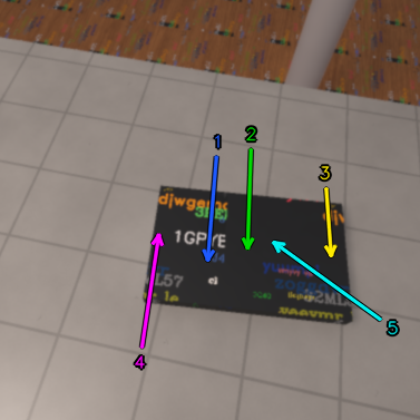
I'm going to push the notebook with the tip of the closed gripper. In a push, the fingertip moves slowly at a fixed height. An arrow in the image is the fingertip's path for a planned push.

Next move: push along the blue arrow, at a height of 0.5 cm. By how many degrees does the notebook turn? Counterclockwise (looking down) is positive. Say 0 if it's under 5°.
25
